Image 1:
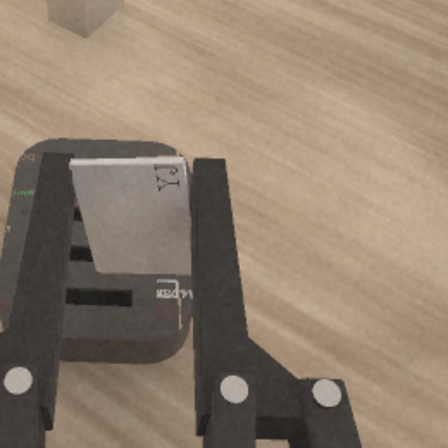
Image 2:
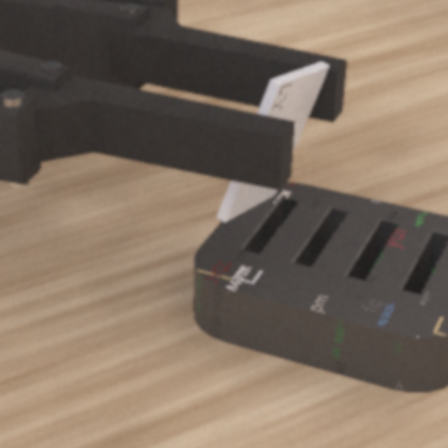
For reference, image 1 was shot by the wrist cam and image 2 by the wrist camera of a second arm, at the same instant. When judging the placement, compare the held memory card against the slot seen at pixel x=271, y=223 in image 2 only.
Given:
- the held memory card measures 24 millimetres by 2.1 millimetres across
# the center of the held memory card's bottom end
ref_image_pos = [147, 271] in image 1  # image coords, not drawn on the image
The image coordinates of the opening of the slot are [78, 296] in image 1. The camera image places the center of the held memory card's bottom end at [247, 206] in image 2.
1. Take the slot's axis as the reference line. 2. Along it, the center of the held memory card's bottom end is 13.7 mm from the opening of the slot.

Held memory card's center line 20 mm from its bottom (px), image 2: [280, 124]
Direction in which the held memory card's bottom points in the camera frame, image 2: [-0.31, 0.82, 0.48]
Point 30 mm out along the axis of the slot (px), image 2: [277, 105]
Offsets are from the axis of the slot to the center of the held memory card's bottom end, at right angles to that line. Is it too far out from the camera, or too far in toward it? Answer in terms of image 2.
Too far in toward the camera, 15.6 mm.
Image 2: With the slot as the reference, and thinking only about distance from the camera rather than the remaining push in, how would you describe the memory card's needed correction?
Further from the camera
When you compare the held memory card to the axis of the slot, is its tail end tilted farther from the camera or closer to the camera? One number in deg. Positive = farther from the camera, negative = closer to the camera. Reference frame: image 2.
5
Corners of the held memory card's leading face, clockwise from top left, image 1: [98, 266], [200, 268], [199, 275], [97, 273]
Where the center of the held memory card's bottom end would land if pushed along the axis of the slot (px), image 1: [145, 298]
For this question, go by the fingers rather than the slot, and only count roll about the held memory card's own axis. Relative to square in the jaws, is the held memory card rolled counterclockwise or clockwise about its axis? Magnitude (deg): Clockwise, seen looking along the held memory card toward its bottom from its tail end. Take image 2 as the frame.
9 deg clockwise
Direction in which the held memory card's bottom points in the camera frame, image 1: [0.17, 0.79, 0.59]
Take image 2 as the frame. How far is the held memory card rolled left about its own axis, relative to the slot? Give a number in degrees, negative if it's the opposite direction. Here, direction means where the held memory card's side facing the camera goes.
7
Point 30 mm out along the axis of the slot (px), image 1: [72, 231]
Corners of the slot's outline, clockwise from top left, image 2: [283, 195], [299, 199], [258, 253], [242, 248]
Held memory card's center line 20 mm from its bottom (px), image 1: [134, 205]
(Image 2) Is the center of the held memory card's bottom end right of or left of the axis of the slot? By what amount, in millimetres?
5.6 mm left
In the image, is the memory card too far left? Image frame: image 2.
Yes
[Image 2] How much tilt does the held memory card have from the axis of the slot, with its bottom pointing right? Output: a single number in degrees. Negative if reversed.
-18
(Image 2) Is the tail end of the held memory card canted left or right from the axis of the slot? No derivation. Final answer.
Right
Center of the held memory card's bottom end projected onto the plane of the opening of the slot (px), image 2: [244, 259]
